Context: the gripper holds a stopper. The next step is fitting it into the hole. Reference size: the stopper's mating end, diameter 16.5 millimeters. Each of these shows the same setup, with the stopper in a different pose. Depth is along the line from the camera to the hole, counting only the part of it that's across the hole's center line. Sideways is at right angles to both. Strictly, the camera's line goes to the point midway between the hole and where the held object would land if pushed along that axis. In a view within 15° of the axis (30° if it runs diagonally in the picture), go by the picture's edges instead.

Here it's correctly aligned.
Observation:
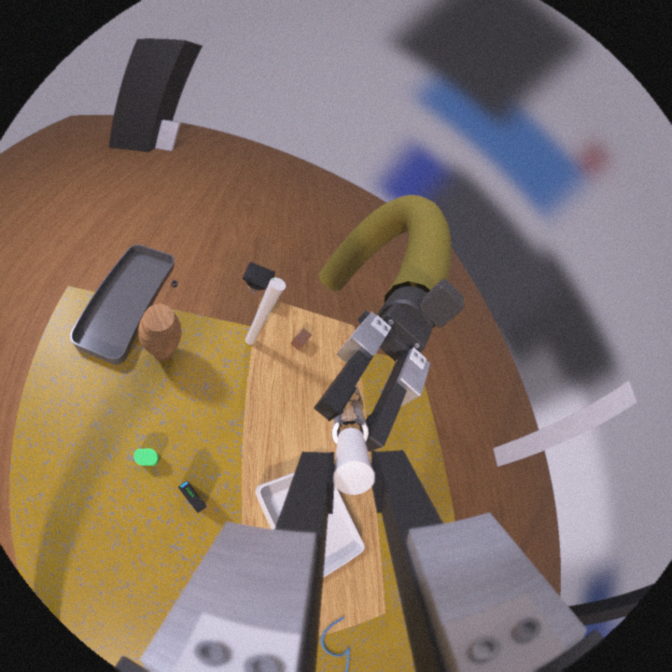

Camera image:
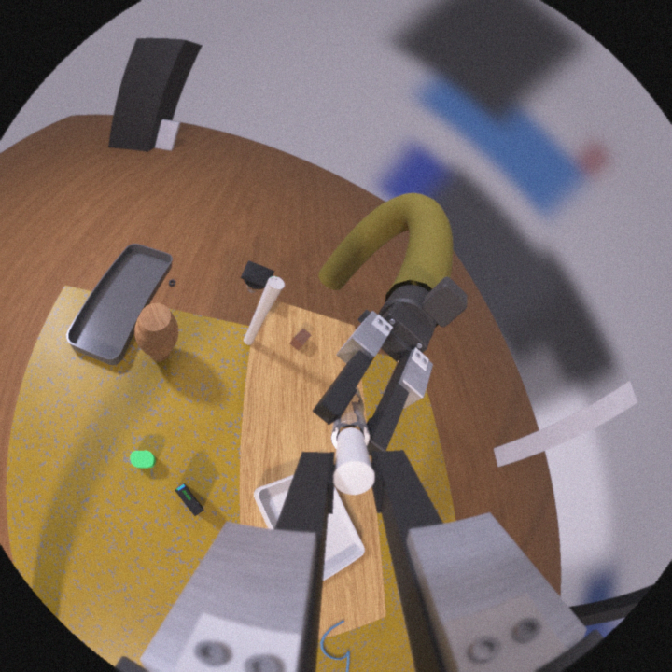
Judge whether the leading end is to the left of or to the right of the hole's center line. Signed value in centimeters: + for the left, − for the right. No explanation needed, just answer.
0.00

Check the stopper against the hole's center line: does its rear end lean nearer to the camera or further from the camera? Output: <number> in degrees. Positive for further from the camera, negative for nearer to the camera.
0
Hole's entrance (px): [350, 437]
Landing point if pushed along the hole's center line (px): [350, 438]
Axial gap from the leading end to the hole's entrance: 0.33 cm

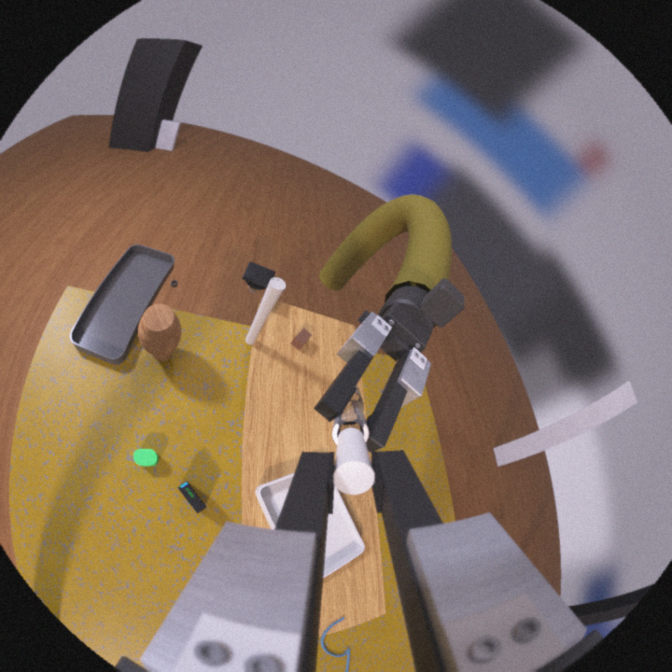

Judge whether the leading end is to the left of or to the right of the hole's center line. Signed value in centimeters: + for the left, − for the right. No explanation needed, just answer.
0.01

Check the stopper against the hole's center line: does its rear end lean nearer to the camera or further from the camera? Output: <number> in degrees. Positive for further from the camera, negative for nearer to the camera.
0
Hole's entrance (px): [350, 434]
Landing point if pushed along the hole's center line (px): [350, 434]
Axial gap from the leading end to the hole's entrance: 0.95 cm

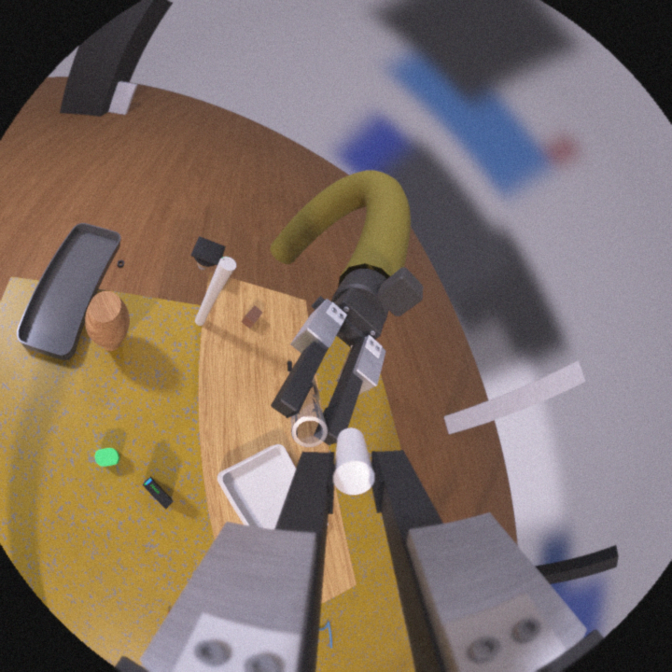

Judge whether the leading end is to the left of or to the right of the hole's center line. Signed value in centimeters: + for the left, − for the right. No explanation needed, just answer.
-2.22

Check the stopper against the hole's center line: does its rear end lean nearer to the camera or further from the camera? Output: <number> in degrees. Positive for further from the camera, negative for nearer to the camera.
-10
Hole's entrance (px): [309, 432]
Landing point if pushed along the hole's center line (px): [345, 428]
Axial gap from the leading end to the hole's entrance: 1.50 cm

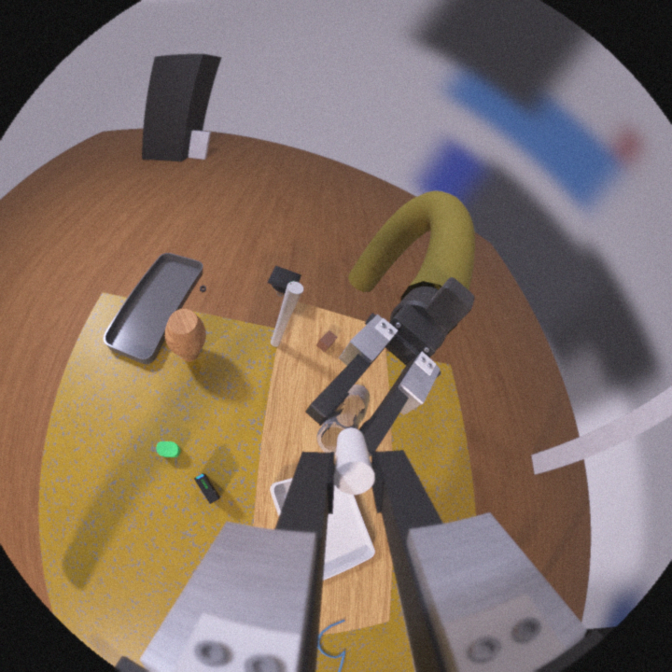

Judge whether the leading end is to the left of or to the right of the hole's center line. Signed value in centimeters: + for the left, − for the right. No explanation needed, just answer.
-0.90
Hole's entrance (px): [334, 439]
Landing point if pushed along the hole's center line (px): [352, 436]
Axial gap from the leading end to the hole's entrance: 0.59 cm

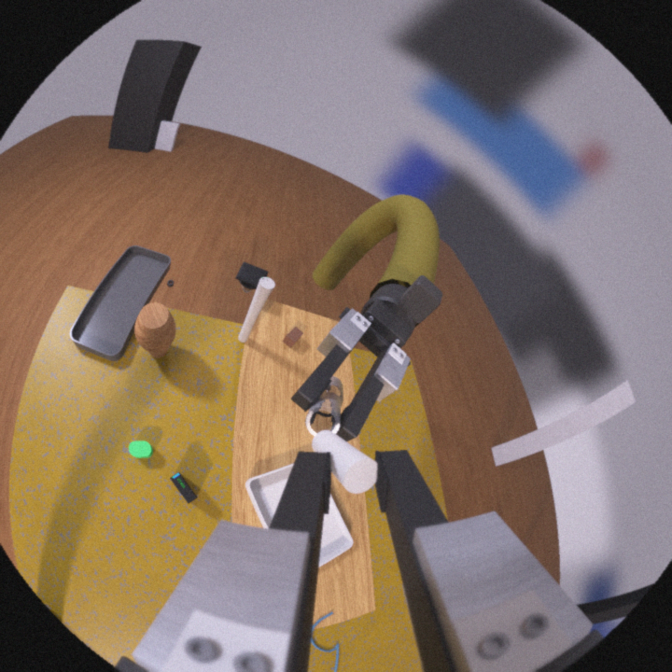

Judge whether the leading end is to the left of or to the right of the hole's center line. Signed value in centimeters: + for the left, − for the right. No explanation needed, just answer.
-0.36

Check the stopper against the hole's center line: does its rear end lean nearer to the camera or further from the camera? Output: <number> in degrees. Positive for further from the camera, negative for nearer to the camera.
-6
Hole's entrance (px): [322, 422]
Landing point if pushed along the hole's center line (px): [327, 429]
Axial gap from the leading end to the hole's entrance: 2.20 cm

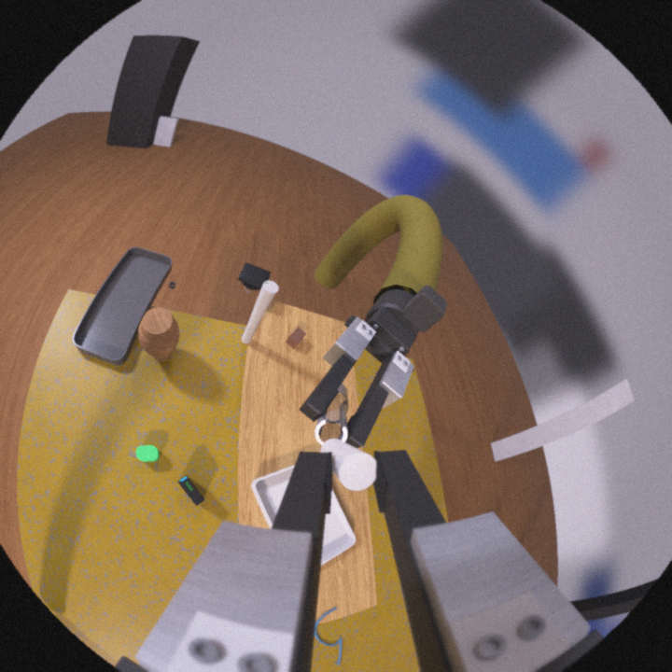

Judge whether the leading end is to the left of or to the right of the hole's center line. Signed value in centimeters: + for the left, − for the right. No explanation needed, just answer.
-0.26

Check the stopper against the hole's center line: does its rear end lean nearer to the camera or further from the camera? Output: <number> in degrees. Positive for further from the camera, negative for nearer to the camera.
-16
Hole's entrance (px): [331, 433]
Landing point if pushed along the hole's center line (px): [334, 434]
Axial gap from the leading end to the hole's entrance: 2.57 cm

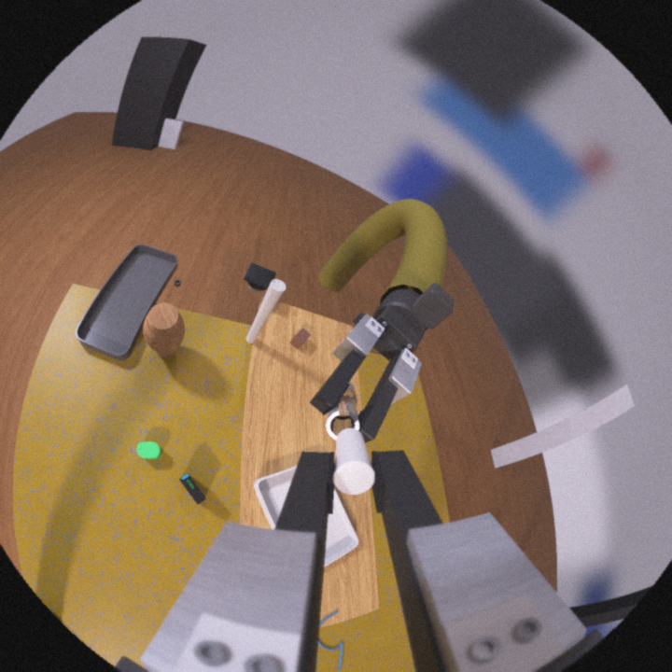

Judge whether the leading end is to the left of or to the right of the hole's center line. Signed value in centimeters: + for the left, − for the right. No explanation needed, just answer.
-0.42

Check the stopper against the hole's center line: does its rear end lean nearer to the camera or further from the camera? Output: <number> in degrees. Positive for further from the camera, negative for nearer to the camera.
0
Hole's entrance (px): [342, 426]
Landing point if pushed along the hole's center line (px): [348, 426]
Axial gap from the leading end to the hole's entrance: 2.41 cm
